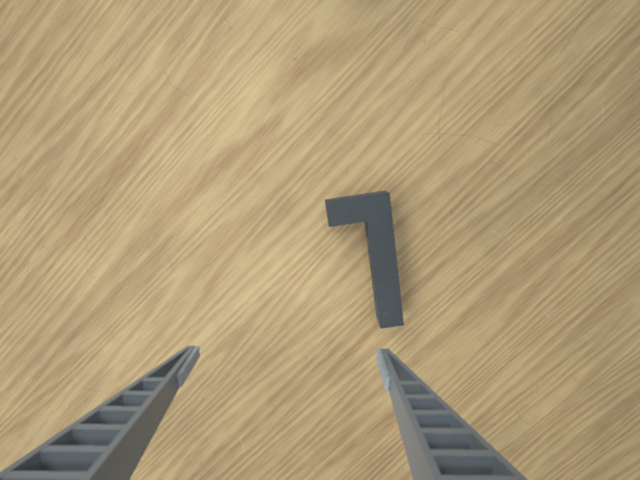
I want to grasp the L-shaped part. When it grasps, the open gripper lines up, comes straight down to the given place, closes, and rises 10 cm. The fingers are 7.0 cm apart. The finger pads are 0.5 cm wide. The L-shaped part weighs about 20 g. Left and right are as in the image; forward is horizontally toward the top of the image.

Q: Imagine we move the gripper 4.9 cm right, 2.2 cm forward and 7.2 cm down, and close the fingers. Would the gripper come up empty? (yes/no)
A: no
